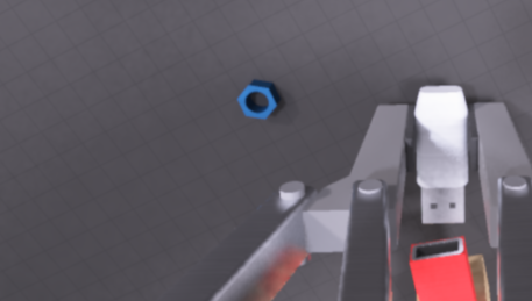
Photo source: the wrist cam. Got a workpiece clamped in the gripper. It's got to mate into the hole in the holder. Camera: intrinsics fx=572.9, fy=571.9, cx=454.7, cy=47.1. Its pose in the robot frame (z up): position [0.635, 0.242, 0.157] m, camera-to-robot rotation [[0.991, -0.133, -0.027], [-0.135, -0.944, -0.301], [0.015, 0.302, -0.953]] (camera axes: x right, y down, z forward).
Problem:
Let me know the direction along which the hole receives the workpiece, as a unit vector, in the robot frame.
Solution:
[0.05, -1.00, 0.00]
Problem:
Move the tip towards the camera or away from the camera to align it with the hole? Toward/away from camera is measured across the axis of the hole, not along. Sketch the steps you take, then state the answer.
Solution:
Tip at (443, 219), hole at (437, 249)
Gap along the axis ≈ 4.1 mm
Pushed straight in, it lands at (446, 231)
Its miss has a component of 15.2 px away from the camera
Scale that way ≈ 2.14 px/mm
Offset = 15.2 / 2.14 = 7.1 mm
Answer: towards
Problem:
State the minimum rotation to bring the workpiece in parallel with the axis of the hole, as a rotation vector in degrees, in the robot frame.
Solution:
[2, 0, 10]
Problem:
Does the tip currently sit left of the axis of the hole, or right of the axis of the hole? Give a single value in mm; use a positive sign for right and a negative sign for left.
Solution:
+3.5
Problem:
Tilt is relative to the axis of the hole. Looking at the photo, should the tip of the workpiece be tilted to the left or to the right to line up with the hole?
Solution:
To the right.
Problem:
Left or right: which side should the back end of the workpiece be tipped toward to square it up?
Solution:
Left
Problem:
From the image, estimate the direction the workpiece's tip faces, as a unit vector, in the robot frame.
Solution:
[-0.12, -0.99, 0.04]
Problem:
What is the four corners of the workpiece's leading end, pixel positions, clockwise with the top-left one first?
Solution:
(422, 215), (463, 214), (464, 223), (422, 224)
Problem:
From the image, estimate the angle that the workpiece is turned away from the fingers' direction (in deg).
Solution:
90
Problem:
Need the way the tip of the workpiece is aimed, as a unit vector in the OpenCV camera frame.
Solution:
[0.01, 0.96, 0.27]
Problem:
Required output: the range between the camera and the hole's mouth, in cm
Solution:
16.9 cm
